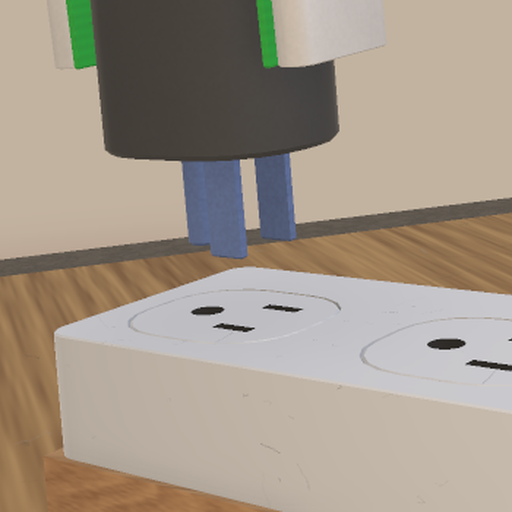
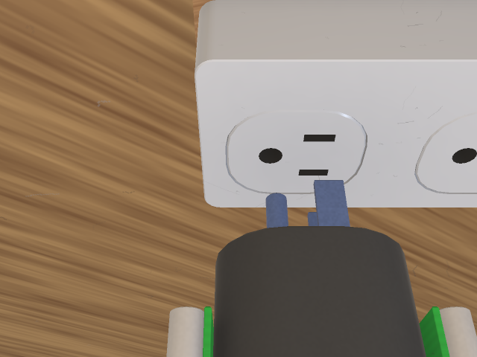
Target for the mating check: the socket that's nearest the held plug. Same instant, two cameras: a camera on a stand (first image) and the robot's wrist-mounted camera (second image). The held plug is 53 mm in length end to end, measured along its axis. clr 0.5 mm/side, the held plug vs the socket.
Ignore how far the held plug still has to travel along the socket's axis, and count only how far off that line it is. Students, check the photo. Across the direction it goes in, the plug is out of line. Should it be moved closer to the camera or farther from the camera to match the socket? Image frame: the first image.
Farther
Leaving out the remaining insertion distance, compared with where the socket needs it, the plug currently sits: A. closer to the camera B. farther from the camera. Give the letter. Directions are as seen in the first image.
A
